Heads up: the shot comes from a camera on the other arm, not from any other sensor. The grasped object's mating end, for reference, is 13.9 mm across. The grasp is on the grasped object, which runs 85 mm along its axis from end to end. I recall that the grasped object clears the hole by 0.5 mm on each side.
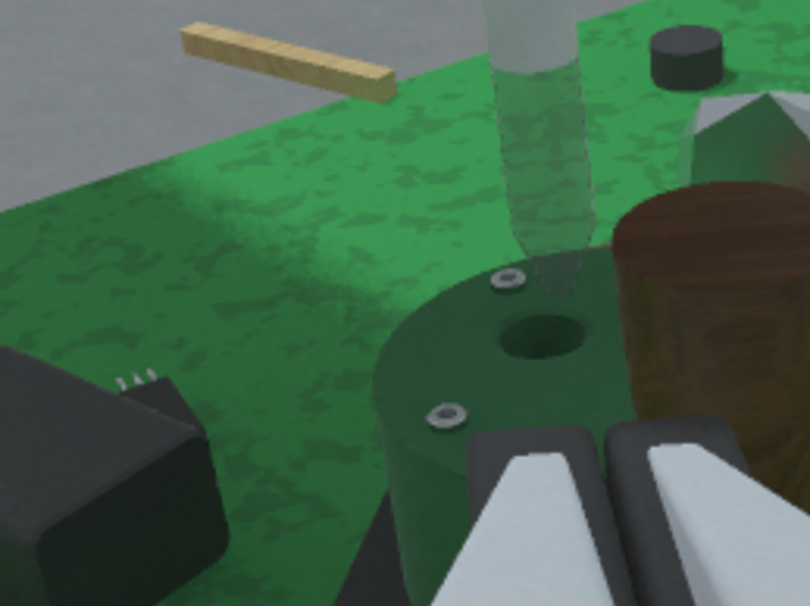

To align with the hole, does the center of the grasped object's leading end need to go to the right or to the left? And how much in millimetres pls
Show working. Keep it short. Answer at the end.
Tip at (561, 293), hole at (541, 332)
Gap along the axis ≈ 3.5 mm
Pushed straight in, it lands at (563, 311)
Its miss has a component of 23.3 px to the right
Scale that way ≈ 5.98 px/mm
Offset = 23.3 / 5.98 = 3.9 mm
So: Left, 3.9 mm

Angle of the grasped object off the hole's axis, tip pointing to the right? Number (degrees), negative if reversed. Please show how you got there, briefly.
Tip at (561, 293)
30 mm back along its center line: (542, 128)
If it were straight, that would be at (545, 129)
The difference has a component of 2.4 px to the left
At about 6.29 px/mm, that's 2.4 / 6.29 = 0.4 mm
Its tail end leans asin(0.4 / 30) = 1° that way, so its tip points to the right
So: +1

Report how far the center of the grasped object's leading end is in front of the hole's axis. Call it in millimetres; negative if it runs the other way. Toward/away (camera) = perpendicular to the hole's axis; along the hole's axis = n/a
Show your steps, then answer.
Tip at (561, 293), hole at (541, 332)
Gap along the axis ≈ 3.5 mm
Pushed straight in, it lands at (563, 311)
Its miss has a component of 18.8 px away from the viewer
Scale that way ≈ 3.05 px/mm
Offset = 18.8 / 3.05 = 6.2 mm
So: -6.2

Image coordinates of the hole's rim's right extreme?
(586, 327)

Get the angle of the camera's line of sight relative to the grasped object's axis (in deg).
62 degrees

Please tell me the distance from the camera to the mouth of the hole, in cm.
31.8 cm

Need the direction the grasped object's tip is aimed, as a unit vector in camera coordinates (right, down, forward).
[0.08, 0.84, 0.54]

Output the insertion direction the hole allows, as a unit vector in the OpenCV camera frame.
[0.06, 0.83, 0.56]
